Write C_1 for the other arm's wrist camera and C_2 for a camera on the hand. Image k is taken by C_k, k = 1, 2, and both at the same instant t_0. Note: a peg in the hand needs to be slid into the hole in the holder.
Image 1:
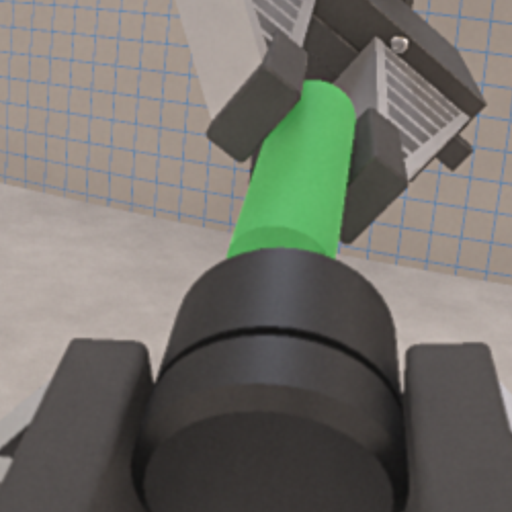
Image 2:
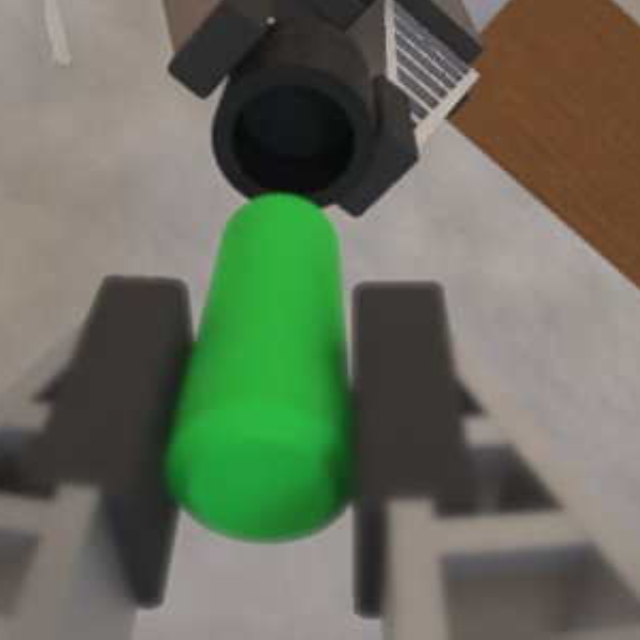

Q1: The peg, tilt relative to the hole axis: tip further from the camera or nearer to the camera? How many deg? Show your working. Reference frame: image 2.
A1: If it were straight, the peg would be seen about 34° from end-on
It's seen about 24° from end-on
Its rear end leans 34 - 24 = 10° nearer to the camera, so its tip points further from the camera
=> Further, 10 degrees

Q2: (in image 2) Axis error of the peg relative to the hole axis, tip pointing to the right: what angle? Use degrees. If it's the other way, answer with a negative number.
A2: -1

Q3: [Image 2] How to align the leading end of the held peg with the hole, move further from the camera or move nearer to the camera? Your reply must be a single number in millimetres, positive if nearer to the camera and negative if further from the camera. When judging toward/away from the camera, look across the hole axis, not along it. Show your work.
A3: Image 2: tip at [280, 243], hole at [293, 141]
Image 1: tip at [276, 279], hole at [285, 344]
Let g be the gap along the axis, d the offset away from image 2's camera, and s the offset to the right in image 2
s ≈ 0.0 mm
In image 2 it looks 13.3 mm out along the axis: 0.45 g + 0.89 d = 13.3
In image 1 it looks 8.7 mm out along the axis: 0.59 g - 0.72 d + 0.35 s = 8.7
Solving: g = 20.4 mm, d = 4.6 mm
=> 4.6

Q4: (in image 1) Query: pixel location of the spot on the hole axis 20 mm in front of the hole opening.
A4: [294, 255]

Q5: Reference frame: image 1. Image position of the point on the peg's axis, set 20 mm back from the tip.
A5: [295, 197]

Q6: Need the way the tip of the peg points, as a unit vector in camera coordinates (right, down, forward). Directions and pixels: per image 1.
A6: [-0.10, 0.50, -0.86]

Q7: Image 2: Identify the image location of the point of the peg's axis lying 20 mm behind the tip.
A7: [273, 317]

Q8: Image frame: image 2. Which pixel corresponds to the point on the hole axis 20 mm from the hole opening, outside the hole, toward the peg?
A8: [284, 211]

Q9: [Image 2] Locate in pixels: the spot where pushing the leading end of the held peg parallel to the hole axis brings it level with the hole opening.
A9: [289, 169]

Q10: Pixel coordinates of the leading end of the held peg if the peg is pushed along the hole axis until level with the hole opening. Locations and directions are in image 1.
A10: [263, 370]

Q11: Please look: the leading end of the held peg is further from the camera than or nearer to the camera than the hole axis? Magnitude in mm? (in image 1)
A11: Further, 4.2 mm
